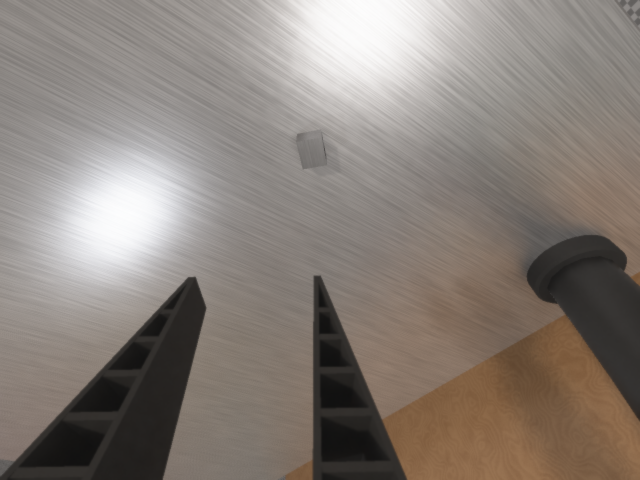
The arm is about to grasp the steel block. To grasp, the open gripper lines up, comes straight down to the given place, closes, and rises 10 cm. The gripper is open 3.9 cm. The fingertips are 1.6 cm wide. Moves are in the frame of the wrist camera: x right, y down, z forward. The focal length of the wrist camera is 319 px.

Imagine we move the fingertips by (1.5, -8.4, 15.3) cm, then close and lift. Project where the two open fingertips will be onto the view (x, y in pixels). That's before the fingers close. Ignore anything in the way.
(288, 160) and (335, 159)

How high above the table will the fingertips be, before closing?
1.0 cm

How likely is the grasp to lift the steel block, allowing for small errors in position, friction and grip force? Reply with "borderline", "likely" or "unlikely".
likely

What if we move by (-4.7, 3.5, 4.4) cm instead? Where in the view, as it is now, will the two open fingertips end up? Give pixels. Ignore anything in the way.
(137, 350) and (218, 349)

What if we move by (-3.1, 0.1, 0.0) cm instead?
(111, 295) and (223, 293)

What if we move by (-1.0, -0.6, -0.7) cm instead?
(162, 277) and (282, 276)

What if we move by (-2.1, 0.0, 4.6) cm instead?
(193, 277) and (273, 276)
